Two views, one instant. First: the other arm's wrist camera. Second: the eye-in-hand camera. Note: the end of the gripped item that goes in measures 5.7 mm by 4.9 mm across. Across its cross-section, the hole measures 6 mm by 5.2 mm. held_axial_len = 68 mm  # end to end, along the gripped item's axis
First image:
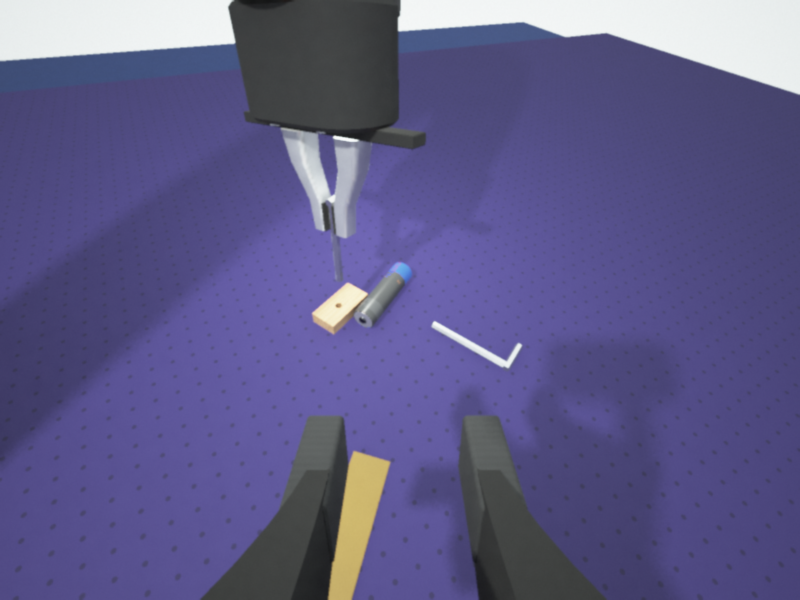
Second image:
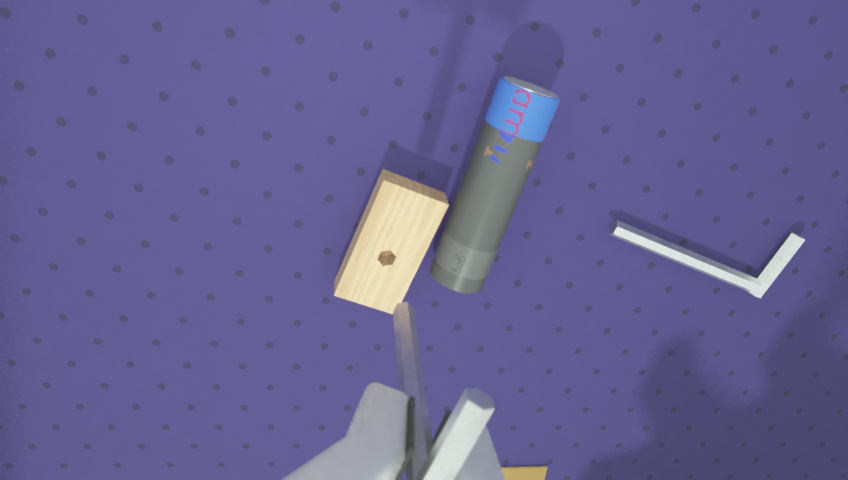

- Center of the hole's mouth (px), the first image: [338, 305]
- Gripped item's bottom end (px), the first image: [339, 280]
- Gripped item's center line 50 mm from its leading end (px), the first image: [333, 222]
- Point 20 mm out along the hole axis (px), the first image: [336, 287]
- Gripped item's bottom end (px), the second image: [403, 309]
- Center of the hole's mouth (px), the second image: [386, 258]
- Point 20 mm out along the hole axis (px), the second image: [389, 290]
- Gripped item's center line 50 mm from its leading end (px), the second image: [417, 438]
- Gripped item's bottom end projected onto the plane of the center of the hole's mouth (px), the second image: [396, 259]
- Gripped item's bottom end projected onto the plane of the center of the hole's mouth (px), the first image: [342, 306]

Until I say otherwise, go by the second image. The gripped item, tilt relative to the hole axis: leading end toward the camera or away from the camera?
Away

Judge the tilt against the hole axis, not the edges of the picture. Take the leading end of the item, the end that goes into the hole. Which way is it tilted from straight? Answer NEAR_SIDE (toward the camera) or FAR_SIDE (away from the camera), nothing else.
FAR_SIDE

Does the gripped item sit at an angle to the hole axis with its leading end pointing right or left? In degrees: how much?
0°

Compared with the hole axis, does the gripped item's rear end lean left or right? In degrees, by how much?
0°

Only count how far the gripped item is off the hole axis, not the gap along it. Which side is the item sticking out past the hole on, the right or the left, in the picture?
right

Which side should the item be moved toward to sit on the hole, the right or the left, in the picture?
left

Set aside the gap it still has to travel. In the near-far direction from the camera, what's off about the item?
It's too far from the camera.

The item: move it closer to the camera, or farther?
Closer

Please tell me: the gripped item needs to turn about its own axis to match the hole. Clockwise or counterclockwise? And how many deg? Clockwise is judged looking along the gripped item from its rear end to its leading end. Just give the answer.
0°

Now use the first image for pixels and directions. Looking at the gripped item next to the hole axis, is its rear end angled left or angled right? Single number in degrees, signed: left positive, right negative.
0
